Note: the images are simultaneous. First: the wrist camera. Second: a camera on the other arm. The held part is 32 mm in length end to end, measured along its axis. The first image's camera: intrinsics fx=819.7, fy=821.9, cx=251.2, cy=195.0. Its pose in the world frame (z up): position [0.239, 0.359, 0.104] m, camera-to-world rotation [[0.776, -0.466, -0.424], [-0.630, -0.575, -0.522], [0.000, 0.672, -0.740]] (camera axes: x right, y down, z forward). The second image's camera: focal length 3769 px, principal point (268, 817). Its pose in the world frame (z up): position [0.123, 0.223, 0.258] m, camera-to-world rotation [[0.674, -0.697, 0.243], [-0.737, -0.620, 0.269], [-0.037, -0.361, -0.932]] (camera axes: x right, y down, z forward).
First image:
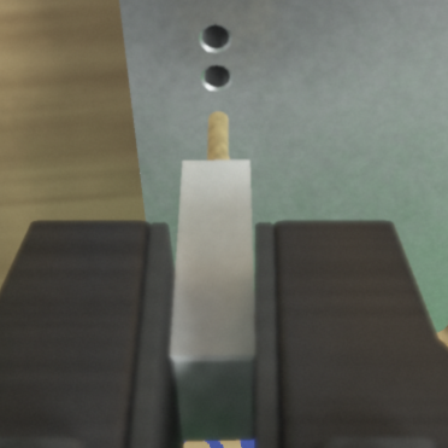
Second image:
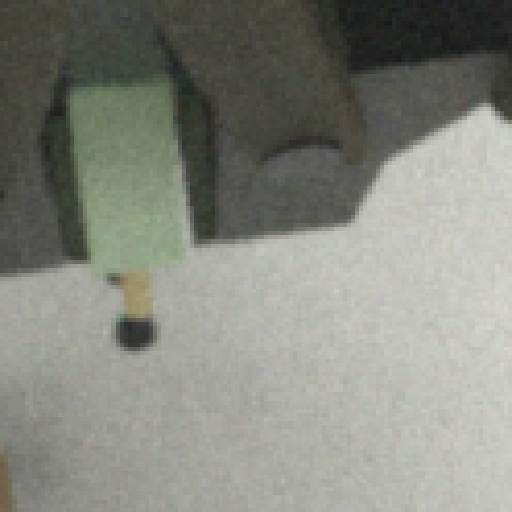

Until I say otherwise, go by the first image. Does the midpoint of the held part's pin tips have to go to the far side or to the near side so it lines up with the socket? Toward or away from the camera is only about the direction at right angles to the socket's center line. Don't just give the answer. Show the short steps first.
The first image: leading end at (218, 139), socket at (216, 58)
The second image: leading end at (133, 272), socket at (129, 297)
Let g be the gap along the axis, d the offset away from the first image's camera, and s the offset to the right in the first image
s ≈ 0.8 mm
In the first image it looks 8.2 mm out along the axis: 0.54 g + 0.84 d - 0.01 s = 8.2
In the second image it looks 1.6 mm out along the axis: 0.49 g - 0.87 d - 0.06 s = 1.6
Solving: g = 9.7 mm, d = 3.6 mm
Final answer: Near side
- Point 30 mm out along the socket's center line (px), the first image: (204, 258)
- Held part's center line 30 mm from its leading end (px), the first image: (215, 383)
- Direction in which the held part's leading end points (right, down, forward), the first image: [-0.02, -0.68, 0.74]
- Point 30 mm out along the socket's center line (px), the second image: (94, 61)
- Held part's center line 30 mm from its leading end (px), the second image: (108, 22)
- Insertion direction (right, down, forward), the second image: [0.04, 0.36, 0.93]
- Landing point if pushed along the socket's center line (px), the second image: (143, 341)
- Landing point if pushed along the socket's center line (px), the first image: (221, 85)
